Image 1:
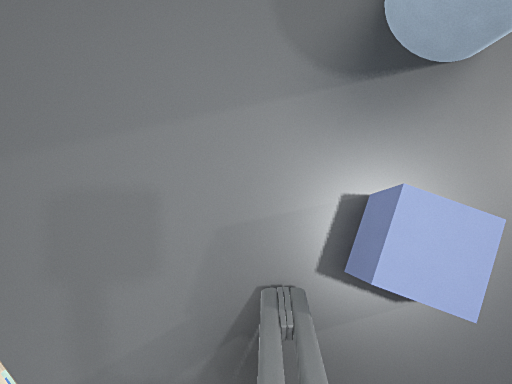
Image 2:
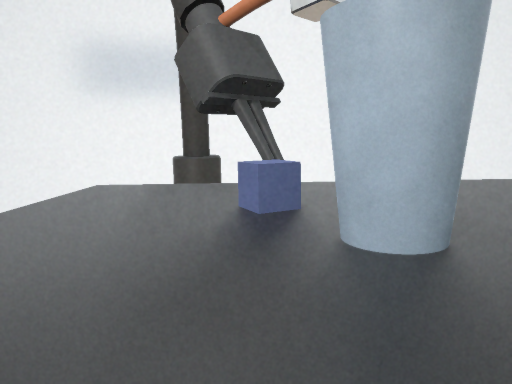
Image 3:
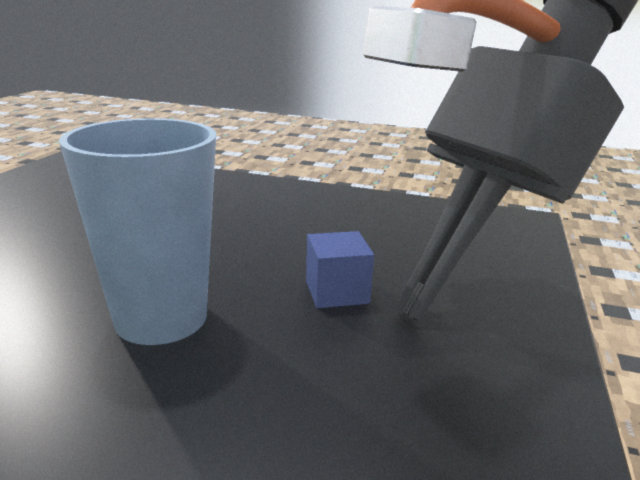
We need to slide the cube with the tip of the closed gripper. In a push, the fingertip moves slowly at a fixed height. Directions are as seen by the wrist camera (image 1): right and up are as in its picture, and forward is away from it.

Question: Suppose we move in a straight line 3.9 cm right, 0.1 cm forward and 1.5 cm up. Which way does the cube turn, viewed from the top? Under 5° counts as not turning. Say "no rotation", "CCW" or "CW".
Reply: no rotation

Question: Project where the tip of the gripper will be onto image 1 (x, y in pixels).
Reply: [373, 258]

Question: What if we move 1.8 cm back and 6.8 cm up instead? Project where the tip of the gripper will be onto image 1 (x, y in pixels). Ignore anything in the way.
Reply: [286, 124]
